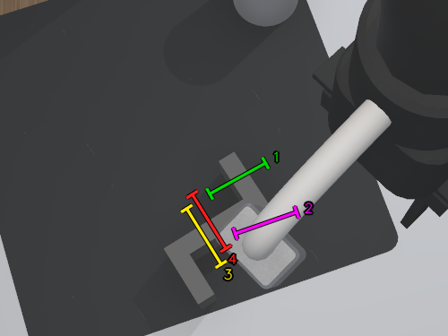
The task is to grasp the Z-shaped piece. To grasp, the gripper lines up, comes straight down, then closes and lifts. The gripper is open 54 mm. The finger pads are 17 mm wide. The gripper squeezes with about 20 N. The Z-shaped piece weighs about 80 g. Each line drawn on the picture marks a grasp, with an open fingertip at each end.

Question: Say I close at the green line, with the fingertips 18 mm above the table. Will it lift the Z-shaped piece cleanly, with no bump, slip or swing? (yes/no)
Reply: yes
